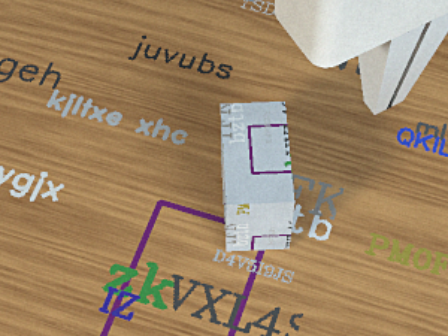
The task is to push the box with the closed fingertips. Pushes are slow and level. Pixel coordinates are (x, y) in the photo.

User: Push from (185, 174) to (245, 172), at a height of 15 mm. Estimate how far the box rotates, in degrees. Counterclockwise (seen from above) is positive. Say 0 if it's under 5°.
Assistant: -36
